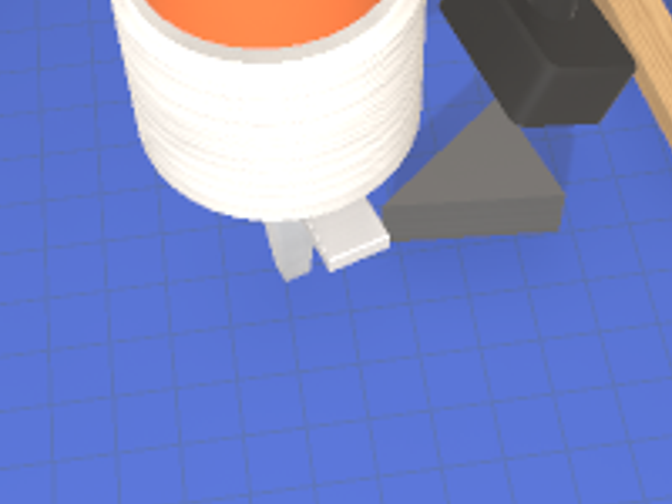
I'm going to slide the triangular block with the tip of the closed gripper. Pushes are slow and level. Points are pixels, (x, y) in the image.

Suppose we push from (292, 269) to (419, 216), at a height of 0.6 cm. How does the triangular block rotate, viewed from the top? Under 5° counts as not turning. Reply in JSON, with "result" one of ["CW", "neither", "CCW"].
{"result": "neither"}
